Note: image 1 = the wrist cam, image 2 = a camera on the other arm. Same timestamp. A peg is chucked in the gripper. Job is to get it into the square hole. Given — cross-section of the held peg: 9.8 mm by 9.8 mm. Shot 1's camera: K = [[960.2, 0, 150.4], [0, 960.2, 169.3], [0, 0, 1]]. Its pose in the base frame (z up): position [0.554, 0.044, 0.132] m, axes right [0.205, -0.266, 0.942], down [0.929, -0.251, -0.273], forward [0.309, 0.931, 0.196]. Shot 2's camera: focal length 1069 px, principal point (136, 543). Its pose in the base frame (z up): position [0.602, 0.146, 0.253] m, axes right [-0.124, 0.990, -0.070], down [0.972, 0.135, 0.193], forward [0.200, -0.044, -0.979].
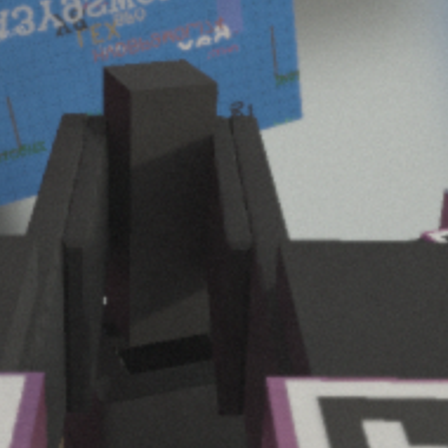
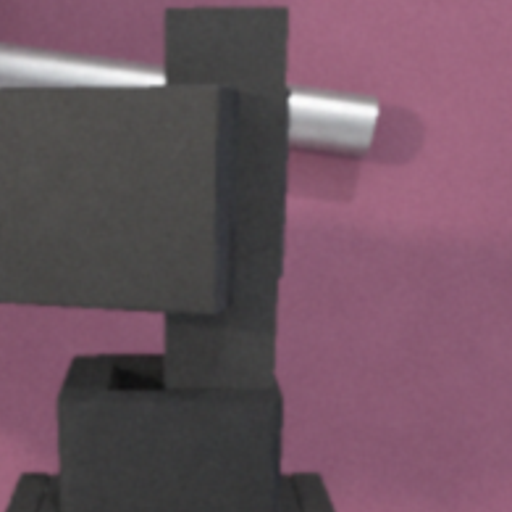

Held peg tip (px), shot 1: (155, 319)
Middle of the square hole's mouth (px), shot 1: (159, 340)
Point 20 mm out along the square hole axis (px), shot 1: (161, 182)
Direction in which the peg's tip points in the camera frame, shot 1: [-0.01, 0.93, 0.37]
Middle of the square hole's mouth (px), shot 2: (169, 376)
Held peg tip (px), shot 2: (216, 376)
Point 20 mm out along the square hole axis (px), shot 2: (170, 151)
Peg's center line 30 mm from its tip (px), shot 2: (223, 21)
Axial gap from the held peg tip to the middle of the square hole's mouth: 0.2 mm
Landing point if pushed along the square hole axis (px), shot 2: (216, 378)
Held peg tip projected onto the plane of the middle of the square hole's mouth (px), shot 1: (155, 320)
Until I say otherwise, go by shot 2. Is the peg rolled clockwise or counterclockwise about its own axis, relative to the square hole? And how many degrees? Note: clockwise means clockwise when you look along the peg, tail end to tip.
Counterclockwise, 1°
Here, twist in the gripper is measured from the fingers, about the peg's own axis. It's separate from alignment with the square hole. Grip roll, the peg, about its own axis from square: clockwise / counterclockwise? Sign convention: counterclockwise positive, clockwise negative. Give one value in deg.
21
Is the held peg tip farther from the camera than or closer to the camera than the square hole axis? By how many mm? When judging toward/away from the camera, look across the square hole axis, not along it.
Closer, 0.9 mm
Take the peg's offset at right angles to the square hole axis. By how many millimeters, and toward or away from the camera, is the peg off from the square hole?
0.9 mm toward the camera.
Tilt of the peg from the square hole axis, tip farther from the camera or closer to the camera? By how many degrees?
0°
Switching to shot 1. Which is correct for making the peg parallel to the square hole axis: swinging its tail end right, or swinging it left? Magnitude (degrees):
0°
